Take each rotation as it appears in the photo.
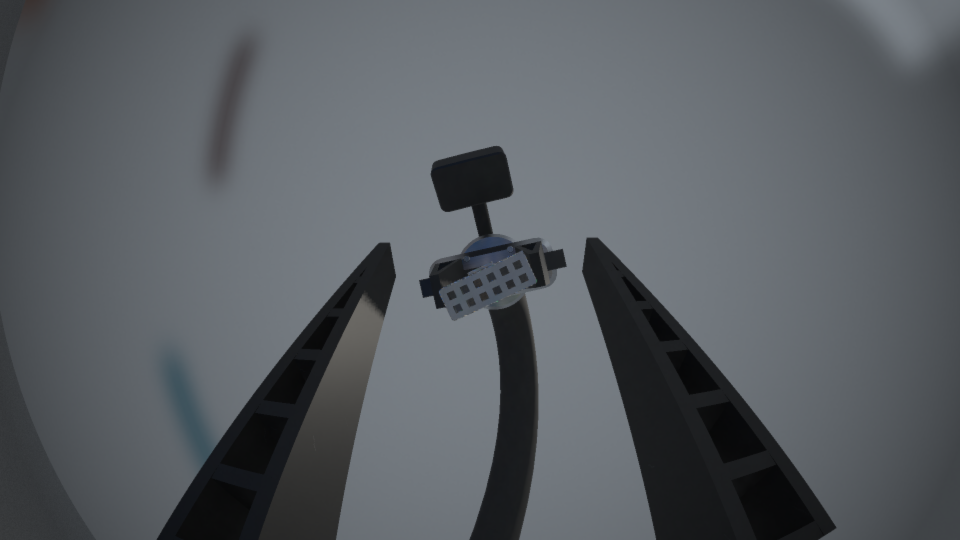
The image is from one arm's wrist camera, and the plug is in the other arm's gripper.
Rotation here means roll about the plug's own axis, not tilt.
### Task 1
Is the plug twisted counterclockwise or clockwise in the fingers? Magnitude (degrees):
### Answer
Counterclockwise, 13°
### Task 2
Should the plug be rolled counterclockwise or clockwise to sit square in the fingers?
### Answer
Clockwise
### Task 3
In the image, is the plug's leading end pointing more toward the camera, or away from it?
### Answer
Toward
